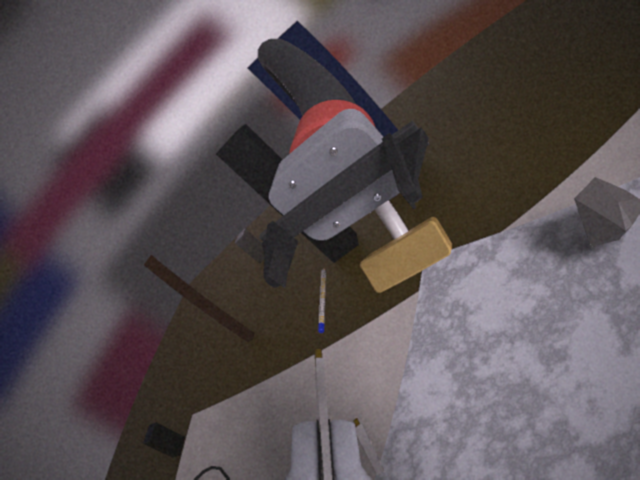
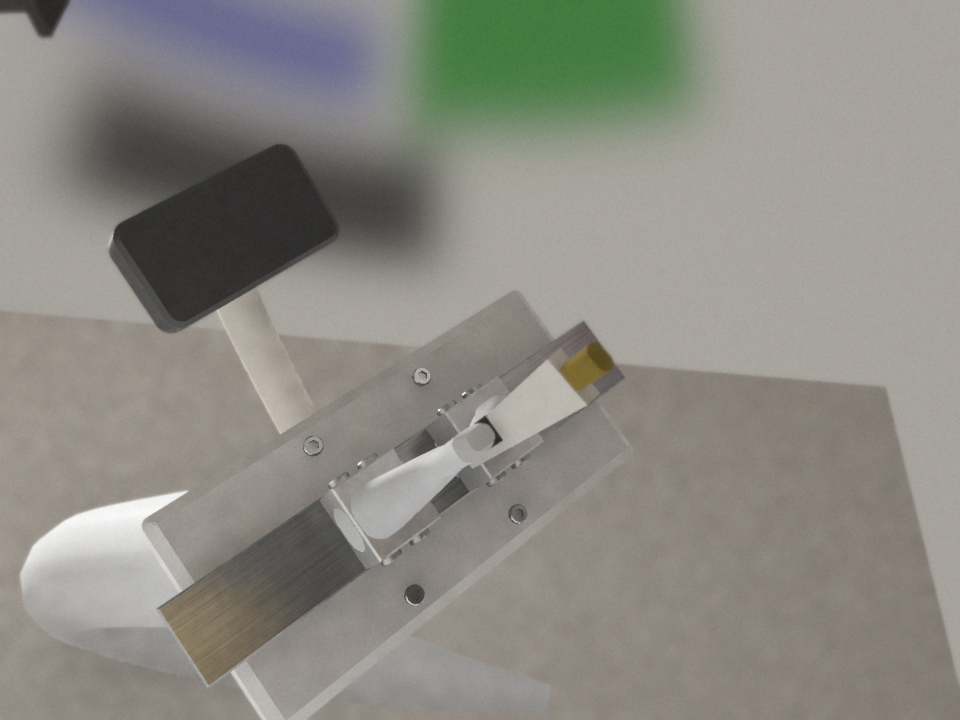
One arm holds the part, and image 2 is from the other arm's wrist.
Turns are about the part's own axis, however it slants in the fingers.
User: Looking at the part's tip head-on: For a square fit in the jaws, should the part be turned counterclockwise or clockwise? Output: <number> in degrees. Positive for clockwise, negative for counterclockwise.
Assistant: 6
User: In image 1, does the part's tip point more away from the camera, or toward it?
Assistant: Away
